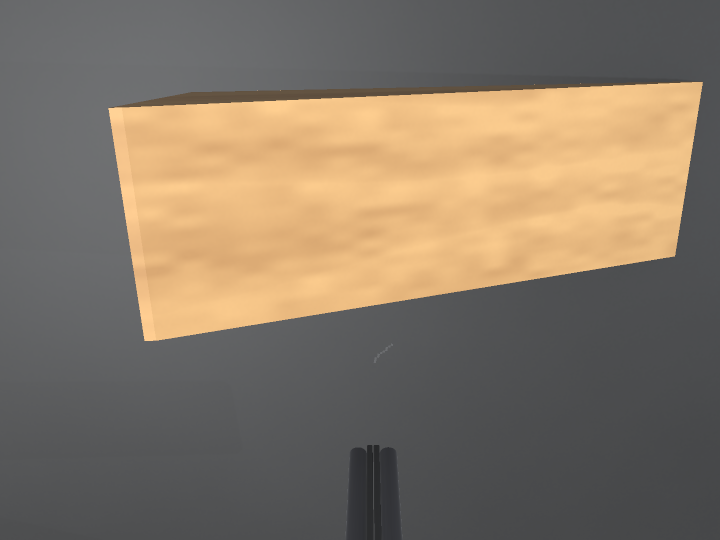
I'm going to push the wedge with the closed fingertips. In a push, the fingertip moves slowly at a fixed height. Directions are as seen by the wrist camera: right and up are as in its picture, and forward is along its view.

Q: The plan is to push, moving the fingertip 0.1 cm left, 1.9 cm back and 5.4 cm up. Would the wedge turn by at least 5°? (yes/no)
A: no

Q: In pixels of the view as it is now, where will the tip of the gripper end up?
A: (371, 238)

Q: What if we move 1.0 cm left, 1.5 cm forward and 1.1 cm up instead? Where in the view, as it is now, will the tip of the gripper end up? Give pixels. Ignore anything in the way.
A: (330, 416)

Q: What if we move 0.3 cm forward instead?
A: (373, 478)

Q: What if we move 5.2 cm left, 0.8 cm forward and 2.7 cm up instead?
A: (153, 355)
